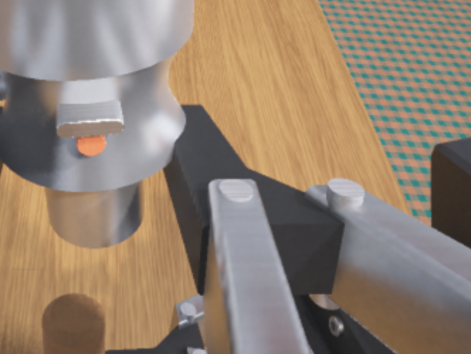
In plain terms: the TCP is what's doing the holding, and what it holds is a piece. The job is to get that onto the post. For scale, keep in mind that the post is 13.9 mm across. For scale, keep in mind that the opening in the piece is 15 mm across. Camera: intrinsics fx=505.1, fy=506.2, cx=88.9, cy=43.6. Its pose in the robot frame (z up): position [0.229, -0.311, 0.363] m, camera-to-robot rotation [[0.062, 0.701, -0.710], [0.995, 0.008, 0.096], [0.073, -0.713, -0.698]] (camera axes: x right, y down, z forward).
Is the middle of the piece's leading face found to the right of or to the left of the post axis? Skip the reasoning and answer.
Right

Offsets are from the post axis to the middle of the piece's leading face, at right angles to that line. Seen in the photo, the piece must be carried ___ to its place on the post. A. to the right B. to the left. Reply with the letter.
B

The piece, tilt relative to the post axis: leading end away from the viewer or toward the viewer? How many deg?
8° away

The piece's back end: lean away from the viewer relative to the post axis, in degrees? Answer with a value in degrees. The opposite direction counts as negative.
-8

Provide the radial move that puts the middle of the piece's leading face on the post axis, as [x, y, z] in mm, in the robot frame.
[5.2, -5.4, 2.2]

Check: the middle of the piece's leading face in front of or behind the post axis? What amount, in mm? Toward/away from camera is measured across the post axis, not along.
6.1 mm behind

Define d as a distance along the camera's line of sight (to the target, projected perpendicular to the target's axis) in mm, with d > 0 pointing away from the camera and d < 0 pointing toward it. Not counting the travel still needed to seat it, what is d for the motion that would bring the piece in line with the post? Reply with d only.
-6.1

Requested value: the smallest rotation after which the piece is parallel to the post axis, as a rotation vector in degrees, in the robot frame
[-4, -8, -2]

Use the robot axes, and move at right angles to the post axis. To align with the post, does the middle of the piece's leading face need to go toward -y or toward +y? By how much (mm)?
5.4 mm -y

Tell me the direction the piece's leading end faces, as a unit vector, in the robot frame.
[0.29, 0.11, -0.95]

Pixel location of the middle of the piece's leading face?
x=96, y=209

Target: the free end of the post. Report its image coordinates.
x=73, y=312

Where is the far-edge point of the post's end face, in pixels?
x=74, y=293

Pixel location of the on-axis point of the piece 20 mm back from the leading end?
x=90, y=135

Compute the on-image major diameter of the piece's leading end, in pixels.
96

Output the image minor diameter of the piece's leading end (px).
73

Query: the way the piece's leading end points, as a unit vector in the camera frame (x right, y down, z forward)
[0.06, 0.88, 0.47]

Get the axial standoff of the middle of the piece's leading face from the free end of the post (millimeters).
21.9

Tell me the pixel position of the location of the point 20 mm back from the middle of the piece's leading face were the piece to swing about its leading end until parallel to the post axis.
x=96, y=126

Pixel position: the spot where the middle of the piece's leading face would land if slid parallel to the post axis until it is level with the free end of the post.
x=95, y=289
